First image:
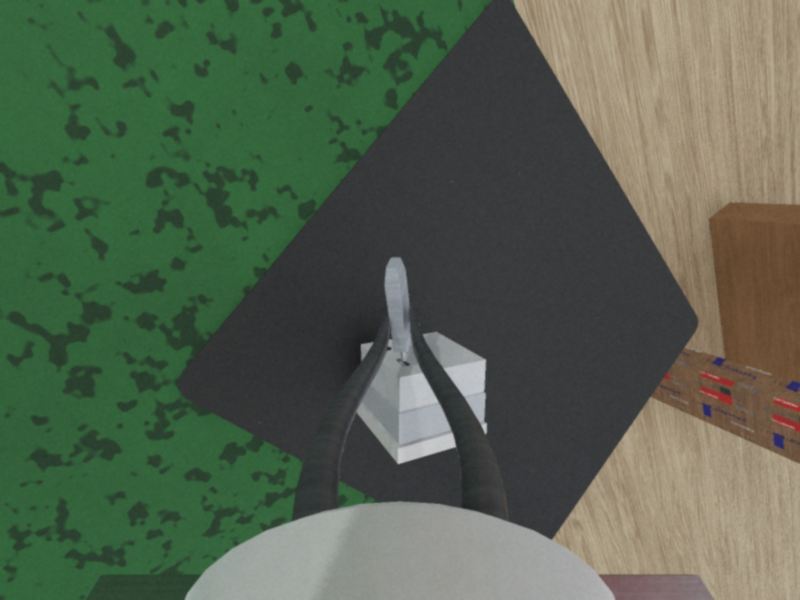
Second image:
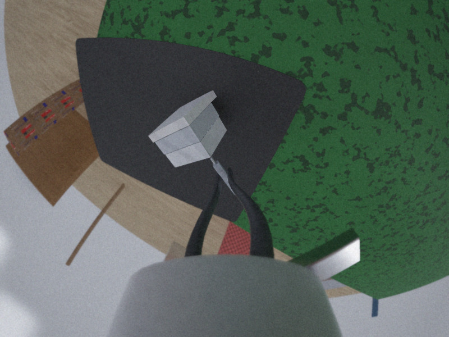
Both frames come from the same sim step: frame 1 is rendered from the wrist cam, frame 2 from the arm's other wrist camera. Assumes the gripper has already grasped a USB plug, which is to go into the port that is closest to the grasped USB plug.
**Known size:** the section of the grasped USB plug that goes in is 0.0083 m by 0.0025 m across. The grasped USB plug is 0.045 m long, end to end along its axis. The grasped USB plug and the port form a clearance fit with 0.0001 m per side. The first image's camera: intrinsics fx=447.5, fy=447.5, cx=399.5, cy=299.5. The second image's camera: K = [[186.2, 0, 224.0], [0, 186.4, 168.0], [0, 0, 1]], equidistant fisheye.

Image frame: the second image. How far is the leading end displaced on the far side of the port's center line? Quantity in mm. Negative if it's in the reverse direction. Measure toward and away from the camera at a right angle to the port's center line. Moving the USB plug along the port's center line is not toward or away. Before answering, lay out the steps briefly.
The second image: leading end at (210, 157), port at (208, 149)
The first image: leading end at (405, 356), port at (403, 362)
Let g be the gap along the axis, d the offset away from the second image's camera, and s the offset to the right in the second image
s ≈ -2.0 mm
In the second image it looks 6.3 mm out along the axis: 0.93 g - 0.36 d = 6.3
In the first image it looks 2.6 mm out along the axis: 0.92 g + 0.38 d + 0.09 s = 2.6
Solving: g = 5.0 mm, d = -4.7 mm
So: -4.7

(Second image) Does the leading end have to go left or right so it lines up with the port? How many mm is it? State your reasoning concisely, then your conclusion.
Leading end at (210, 157), port at (208, 149)
Gap along the axis ≈ 4.9 mm
Pushed straight in, it lands at (207, 152)
Its miss has a component of 2.3 px left
Scale that way ≈ 1.14 px/mm
Offset = 2.3 / 1.14 = 2.0 mm
So: right, 2.0 mm

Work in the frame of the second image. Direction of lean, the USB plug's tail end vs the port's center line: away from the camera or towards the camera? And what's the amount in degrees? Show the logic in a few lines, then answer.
Leading end at (210, 157)
20 mm back along its center line: (224, 174)
If it were straight, that would be at (221, 173)
The difference has a component of 2.7 px towards the camera
At about 0.55 px/mm, that's 2.7 / 0.55 = 4.9 mm
Its tail end leans asin(4.9 / 20) = 14° that way, so its leading end points away from the camera
So: towards, 14°
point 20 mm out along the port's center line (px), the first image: (403, 319)
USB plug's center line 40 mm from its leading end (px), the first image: (394, 273)
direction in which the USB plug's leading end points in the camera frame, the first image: [0.11, 0.88, 0.47]
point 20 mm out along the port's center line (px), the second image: (219, 166)
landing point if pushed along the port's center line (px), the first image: (405, 366)
